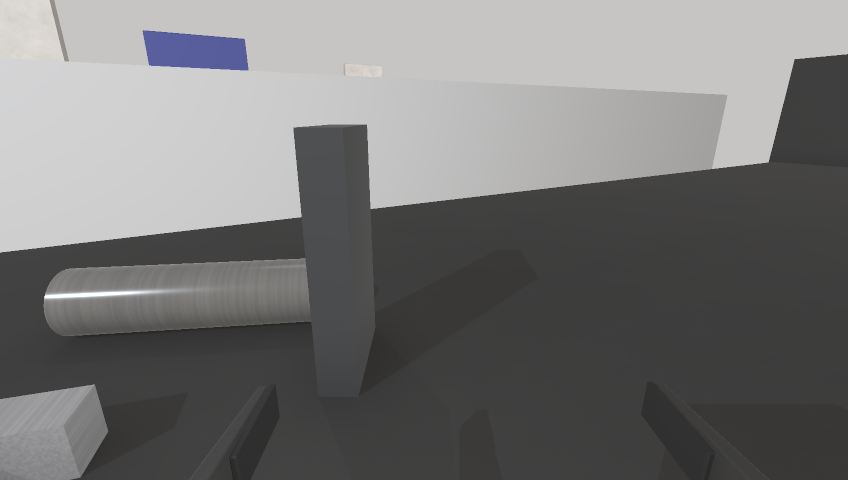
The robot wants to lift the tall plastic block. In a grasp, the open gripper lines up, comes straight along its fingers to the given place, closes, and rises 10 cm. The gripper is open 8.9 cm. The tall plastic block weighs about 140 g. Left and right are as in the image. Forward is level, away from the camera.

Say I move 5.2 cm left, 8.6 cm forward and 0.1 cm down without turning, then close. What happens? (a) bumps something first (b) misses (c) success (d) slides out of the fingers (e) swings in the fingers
c

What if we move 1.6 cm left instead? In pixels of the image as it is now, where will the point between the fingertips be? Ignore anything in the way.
(397, 398)

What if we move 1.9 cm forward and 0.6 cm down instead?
(455, 370)

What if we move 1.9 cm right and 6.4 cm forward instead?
(493, 289)

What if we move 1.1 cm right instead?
(506, 398)

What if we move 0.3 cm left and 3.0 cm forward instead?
(444, 334)

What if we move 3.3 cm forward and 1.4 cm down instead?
(451, 366)

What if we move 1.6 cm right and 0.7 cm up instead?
(529, 373)
